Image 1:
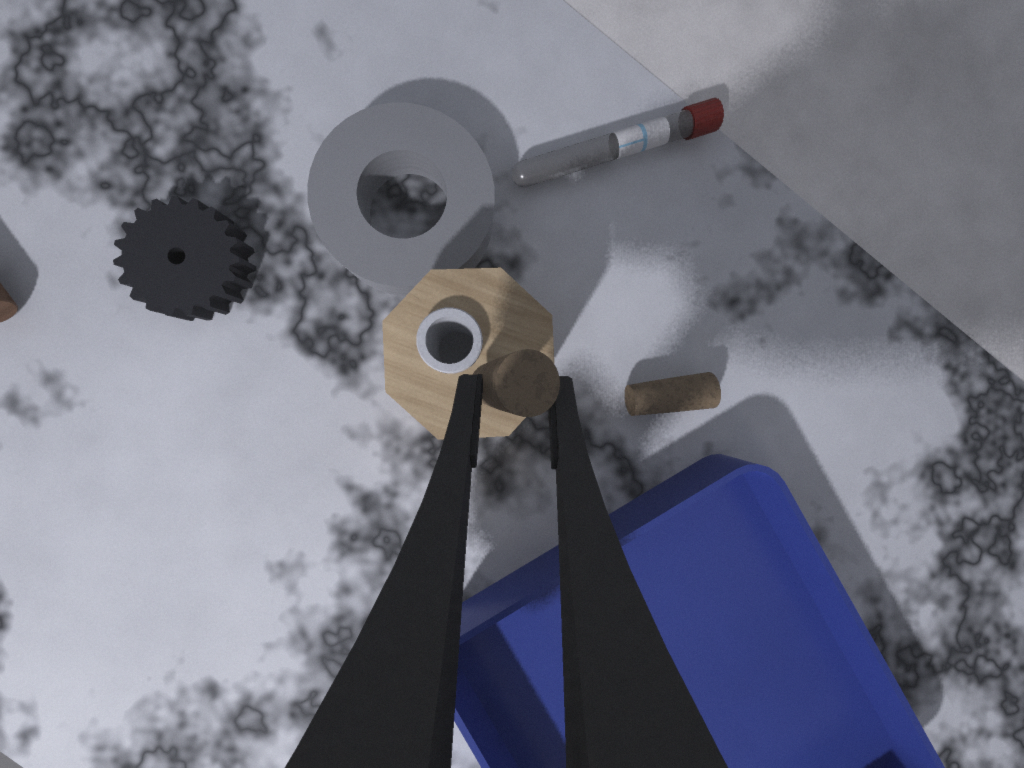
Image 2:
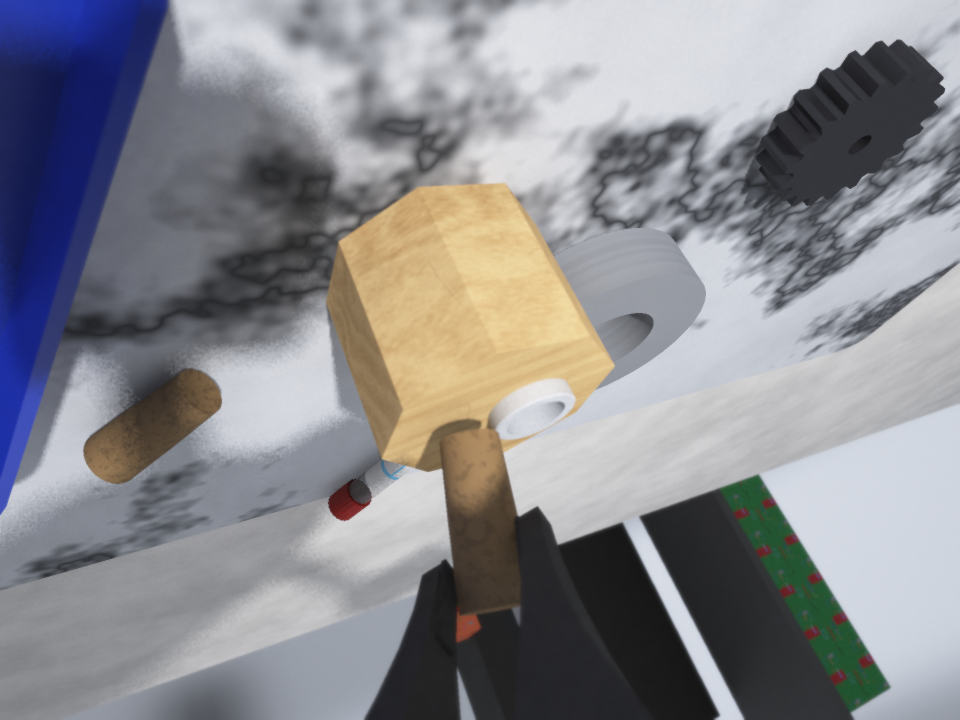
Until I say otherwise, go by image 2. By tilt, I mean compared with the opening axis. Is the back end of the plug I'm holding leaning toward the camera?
No.

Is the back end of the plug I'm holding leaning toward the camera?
No.

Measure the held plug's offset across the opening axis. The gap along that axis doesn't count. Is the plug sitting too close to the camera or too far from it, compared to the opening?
Too close

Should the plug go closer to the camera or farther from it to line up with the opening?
Farther

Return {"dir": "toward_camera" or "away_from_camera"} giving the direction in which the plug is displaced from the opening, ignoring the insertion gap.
{"dir": "toward_camera"}

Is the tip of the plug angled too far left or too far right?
Too far right

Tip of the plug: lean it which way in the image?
Left

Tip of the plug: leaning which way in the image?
Right

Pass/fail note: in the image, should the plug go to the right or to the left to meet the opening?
To the right

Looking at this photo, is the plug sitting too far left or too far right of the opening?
It's sitting too far left.

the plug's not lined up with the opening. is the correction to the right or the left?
to the right
